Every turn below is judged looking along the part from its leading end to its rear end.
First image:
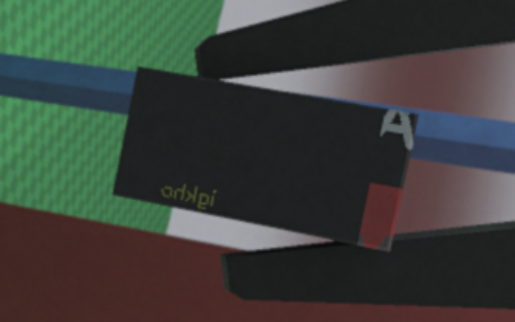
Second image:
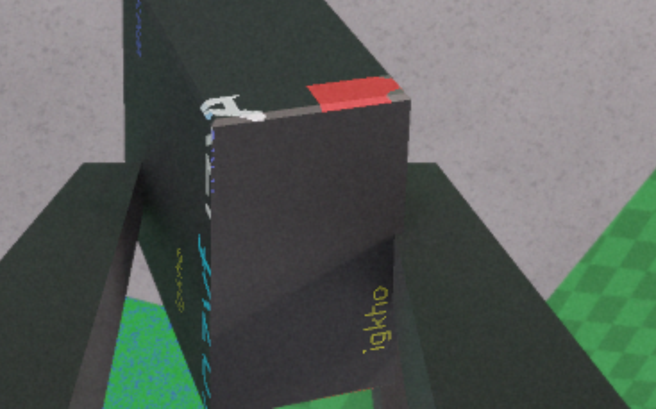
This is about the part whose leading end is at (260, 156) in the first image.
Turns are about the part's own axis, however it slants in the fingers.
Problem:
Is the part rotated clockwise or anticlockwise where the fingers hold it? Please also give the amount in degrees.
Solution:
clockwise, 18°
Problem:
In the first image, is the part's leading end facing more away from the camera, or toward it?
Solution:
toward
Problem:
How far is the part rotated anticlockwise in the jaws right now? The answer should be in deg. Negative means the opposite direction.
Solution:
-18
